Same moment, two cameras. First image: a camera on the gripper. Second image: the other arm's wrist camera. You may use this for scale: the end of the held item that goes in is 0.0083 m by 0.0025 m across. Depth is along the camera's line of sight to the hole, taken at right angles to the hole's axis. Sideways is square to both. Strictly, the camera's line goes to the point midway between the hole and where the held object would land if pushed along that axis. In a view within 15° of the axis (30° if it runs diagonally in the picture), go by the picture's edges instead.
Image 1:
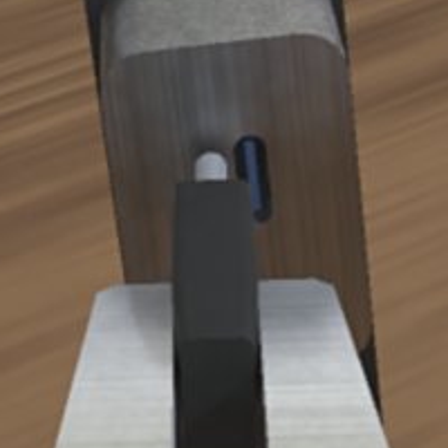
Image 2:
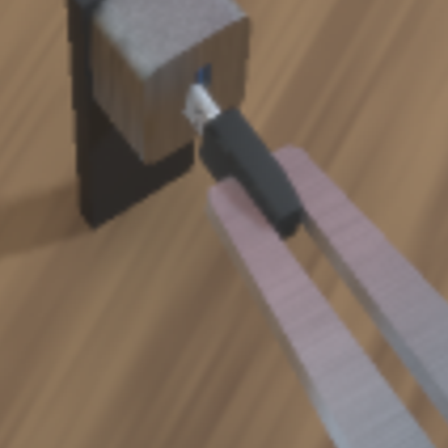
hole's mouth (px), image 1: (253, 180)
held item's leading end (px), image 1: (211, 195)
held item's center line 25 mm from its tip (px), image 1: (218, 382)
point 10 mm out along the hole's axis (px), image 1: (262, 244)
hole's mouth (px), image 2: (203, 79)
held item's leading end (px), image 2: (191, 98)
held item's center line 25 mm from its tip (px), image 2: (281, 218)
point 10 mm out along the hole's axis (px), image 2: (240, 124)
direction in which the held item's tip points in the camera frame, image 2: [-0.53, -0.74, 0.41]
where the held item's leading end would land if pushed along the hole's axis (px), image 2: (185, 90)
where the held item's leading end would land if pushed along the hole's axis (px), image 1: (210, 184)

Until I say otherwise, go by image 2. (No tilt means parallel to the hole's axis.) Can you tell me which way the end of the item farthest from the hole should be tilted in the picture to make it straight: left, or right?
Right

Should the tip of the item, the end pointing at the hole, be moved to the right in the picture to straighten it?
No

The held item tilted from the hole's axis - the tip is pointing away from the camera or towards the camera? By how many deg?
0 degrees

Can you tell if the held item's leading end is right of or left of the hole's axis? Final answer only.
left

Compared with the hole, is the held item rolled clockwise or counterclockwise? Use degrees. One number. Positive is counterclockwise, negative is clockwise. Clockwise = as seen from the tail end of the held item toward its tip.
-5

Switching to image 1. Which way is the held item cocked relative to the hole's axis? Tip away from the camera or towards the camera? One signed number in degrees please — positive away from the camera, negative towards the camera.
-1
